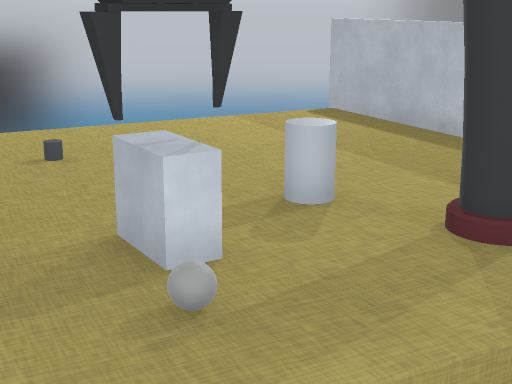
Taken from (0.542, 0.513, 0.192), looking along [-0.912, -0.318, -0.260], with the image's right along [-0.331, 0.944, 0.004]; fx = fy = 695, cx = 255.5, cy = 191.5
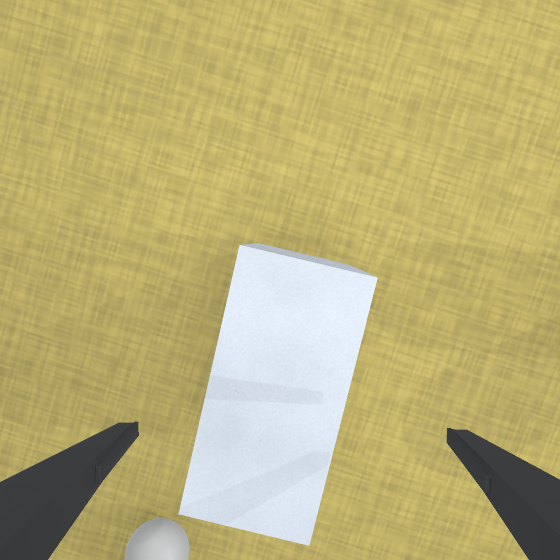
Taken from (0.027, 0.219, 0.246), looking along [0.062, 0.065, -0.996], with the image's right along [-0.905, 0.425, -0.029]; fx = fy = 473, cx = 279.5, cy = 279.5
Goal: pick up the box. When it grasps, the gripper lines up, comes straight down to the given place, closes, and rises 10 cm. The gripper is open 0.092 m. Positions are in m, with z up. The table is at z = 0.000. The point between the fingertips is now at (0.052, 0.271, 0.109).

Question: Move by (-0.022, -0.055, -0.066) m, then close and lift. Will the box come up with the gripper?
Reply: No.
